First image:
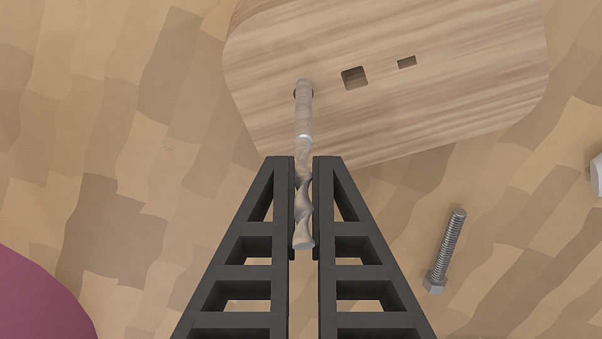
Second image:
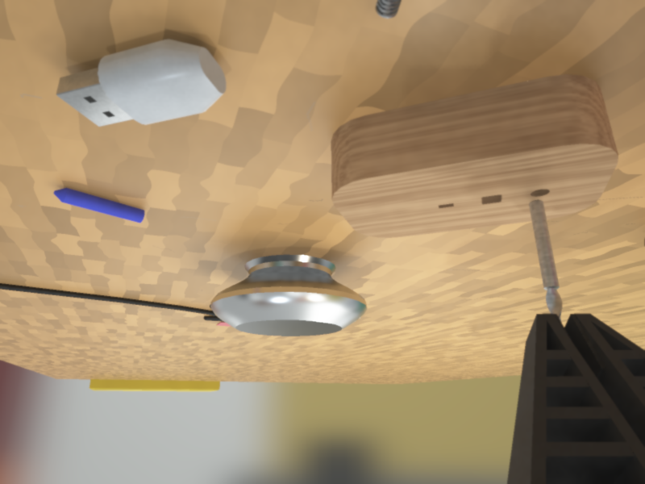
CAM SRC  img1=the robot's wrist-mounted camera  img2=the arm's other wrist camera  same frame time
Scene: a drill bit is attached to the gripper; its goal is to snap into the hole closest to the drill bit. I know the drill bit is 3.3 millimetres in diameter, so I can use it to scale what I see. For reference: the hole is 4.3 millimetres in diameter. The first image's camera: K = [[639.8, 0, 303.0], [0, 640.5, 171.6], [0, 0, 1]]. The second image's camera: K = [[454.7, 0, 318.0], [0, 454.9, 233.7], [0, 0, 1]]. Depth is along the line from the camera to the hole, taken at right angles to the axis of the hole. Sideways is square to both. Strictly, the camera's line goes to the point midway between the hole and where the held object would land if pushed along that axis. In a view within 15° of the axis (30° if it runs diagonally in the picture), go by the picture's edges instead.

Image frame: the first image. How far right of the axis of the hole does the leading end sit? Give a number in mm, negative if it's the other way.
0

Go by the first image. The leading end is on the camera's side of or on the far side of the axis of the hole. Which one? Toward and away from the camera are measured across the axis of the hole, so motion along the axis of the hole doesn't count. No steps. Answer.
Camera's side

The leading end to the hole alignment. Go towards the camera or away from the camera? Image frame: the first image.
Away

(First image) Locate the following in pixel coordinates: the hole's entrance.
(303, 93)

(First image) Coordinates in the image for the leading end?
(303, 84)

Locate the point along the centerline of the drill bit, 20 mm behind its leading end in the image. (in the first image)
(303, 136)

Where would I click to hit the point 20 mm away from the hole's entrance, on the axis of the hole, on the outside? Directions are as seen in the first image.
(303, 145)

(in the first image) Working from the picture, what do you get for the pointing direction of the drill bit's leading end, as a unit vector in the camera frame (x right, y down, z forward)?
[0.00, -0.58, 0.81]

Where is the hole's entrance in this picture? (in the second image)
(540, 192)

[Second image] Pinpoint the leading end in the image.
(535, 202)

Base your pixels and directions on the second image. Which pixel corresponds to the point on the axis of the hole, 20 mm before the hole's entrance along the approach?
(554, 271)

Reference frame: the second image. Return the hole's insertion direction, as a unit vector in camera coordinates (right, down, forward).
[0.00, -0.94, 0.35]

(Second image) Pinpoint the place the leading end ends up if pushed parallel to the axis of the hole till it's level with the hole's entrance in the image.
(534, 197)

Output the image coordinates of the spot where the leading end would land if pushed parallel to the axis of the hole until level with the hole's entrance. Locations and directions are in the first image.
(303, 81)

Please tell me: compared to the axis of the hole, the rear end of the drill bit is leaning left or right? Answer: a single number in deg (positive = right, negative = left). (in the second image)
0.0

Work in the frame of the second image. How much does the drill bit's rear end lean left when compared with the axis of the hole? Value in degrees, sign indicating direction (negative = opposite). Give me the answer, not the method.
0.0
